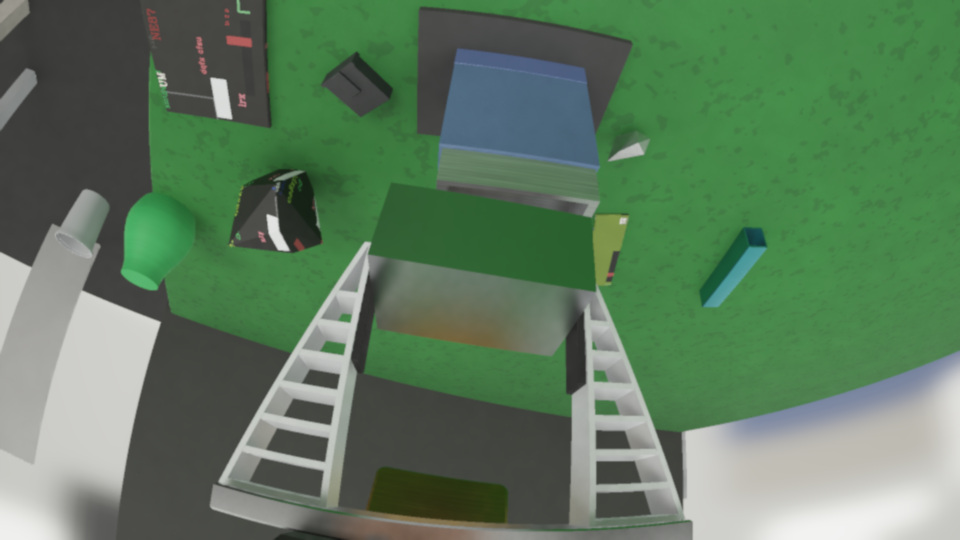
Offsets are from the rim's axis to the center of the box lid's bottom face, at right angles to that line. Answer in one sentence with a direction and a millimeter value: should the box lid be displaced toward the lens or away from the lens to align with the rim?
It should be displaced 4.6 mm away from the lens.
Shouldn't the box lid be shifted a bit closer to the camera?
No
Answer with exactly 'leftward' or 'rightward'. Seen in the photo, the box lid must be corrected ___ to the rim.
rightward
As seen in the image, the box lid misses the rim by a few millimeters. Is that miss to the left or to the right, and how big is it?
To the left, 8.2 mm
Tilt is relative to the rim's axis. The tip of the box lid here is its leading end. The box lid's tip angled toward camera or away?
away
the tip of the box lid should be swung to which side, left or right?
left
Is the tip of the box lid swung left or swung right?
It's swung right.
